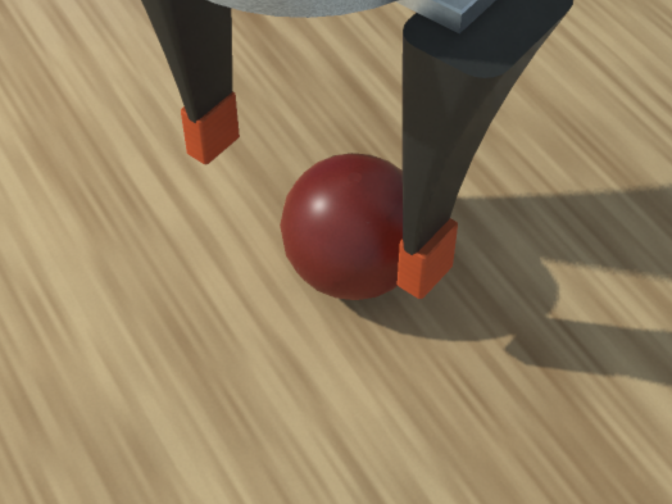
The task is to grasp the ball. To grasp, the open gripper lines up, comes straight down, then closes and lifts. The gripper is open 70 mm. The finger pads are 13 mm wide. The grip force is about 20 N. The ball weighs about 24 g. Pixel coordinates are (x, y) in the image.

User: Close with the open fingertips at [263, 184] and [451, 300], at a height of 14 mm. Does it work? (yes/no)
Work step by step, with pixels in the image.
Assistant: Way in: clear.
The fingers overlap it by 28 mm from their tips.
Width at the pads: 42 mm
Once gripped, the pads press on it head-on.
Weight: about 24 g
Center of mass: [353, 226], 0 mm horizontally from the middle of where it's gripped
The pads can hold that.
Answer: yes
